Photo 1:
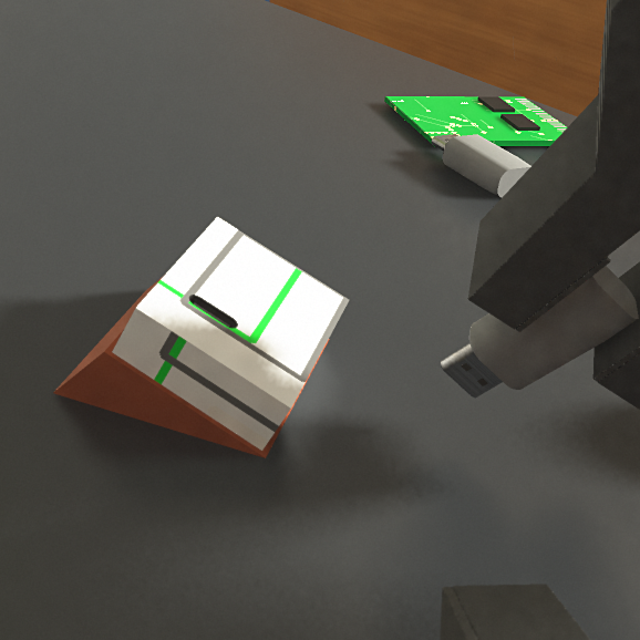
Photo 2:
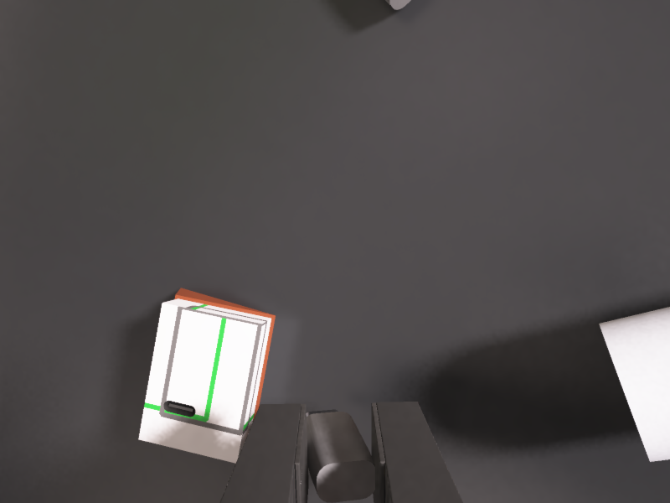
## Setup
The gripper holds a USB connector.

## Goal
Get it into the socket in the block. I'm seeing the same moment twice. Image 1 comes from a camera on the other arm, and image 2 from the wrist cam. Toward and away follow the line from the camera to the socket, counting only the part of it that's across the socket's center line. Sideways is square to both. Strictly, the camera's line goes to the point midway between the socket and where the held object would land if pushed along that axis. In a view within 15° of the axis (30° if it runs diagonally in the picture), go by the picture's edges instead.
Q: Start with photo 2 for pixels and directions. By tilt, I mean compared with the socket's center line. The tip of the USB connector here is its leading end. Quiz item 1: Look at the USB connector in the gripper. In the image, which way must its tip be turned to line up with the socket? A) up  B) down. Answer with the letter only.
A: B

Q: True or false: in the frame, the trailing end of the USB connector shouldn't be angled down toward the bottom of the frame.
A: True
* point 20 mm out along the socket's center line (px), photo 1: (271, 213)
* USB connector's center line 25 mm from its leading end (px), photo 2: (343, 472)
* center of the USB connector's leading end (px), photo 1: (457, 379)

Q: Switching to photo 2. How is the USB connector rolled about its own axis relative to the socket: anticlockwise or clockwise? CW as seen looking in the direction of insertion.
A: anticlockwise
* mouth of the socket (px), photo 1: (213, 311)
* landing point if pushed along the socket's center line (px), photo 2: (326, 404)
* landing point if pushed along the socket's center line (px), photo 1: (432, 412)
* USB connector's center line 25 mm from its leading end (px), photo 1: (594, 297)

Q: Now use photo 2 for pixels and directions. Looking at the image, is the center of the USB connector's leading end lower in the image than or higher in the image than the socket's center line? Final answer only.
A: higher

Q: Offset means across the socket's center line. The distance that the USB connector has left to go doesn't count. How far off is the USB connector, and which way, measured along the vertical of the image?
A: 2.5 mm toward the top

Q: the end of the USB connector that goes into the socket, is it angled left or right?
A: left

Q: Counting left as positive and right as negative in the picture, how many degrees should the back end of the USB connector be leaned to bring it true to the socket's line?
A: 17°
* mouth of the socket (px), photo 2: (179, 408)
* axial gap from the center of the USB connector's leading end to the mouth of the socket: 7.5 mm
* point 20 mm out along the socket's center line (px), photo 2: (140, 439)
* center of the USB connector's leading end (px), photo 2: (321, 415)
